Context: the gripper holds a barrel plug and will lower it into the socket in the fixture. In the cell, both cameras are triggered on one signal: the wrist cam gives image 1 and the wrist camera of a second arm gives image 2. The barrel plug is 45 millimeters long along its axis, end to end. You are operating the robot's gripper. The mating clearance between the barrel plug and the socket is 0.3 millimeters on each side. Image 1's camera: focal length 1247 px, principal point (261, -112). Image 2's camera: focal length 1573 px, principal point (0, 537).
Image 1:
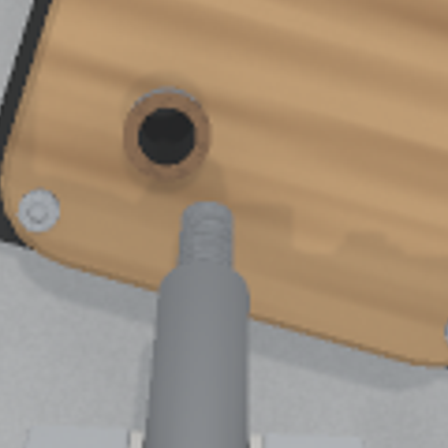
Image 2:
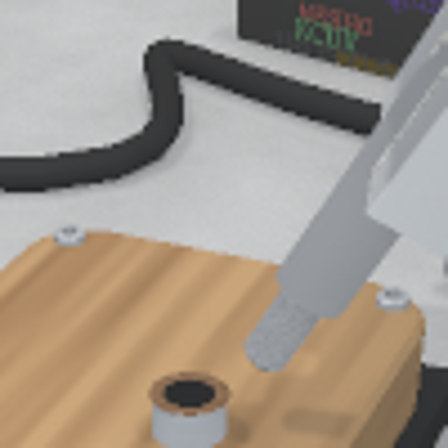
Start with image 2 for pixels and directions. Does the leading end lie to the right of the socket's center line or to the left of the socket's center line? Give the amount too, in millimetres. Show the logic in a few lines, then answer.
Leading end at (260, 359), socket at (189, 393)
Gap along the axis ≈ 2.6 mm
Pushed straight in, it lands at (259, 378)
Its miss has a component of 69.9 px to the right
Scale that way ≈ 8.62 px/mm
Offset = 69.9 / 8.62 = 8.1 mm
=> 8.1 mm right

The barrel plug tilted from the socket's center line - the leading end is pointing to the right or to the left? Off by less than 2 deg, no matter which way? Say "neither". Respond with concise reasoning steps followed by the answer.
Leading end at (260, 359)
20 mm back along its center line: (354, 230)
If it were straight, that would be at (269, 201)
The difference has a component of 85.6 px to the right
At about 9.37 px/mm, that's 85.6 / 9.37 = 9.1 mm
Its tail end leans asin(9.1 / 20) = 27° that way, so its leading end points to the left
=> left

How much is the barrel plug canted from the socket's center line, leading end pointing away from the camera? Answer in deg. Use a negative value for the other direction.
7

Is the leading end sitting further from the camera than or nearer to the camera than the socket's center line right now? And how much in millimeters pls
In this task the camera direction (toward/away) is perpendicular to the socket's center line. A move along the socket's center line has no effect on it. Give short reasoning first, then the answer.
Leading end at (260, 359), socket at (189, 393)
Gap along the axis ≈ 2.6 mm
Pushed straight in, it lands at (259, 378)
Its miss has a component of 16.5 px further from the camera
Scale that way ≈ 4.54 px/mm
Offset = 16.5 / 4.54 = 3.6 mm
=> 3.6 mm further
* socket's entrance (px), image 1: (167, 136)
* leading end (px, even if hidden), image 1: (207, 215)
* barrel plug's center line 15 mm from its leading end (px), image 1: (202, 326)
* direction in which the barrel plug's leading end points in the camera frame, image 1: [0.00, -0.46, 0.89]
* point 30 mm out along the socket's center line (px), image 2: (194, 151)
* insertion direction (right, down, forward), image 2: [0.05, 0.79, 0.60]
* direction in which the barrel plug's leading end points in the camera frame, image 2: [-0.39, 0.62, 0.68]
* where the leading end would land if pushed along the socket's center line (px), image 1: (206, 209)

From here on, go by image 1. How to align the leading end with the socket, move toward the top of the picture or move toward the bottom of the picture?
up

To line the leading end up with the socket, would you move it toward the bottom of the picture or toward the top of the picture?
up
